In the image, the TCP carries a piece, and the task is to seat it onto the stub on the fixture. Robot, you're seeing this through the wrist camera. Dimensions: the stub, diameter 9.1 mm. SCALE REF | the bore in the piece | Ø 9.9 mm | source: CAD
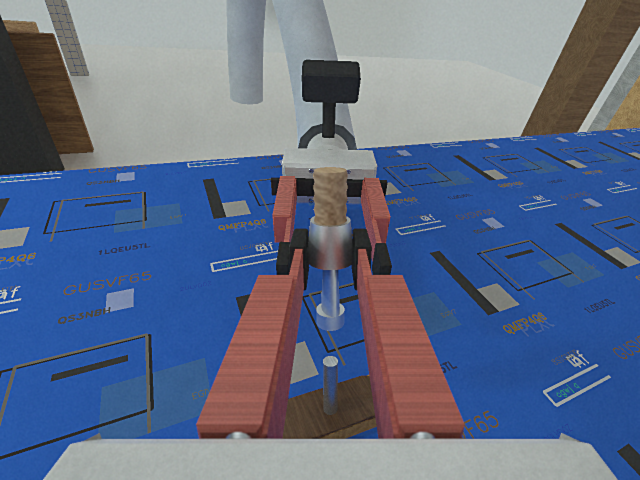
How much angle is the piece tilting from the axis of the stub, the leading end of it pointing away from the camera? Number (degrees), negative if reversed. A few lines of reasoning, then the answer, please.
Leading end at (330, 322)
50 mm back along its center line: (330, 241)
If it were straight, that would be at (330, 241)
The difference has a component of 0.0 px closer to the camera
At about 0.75 px/mm, that's 0.0 / 0.75 = 0.0 mm
Its tail end leans asin(0.0 / 50) = 0° that way
=> 0
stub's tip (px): (330, 361)
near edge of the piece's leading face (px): (330, 331)
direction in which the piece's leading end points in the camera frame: [0.00, 0.93, 0.38]
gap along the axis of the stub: 28.1 mm
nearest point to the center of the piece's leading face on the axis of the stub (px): (330, 322)
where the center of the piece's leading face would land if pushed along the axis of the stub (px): (330, 361)
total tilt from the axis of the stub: 0°
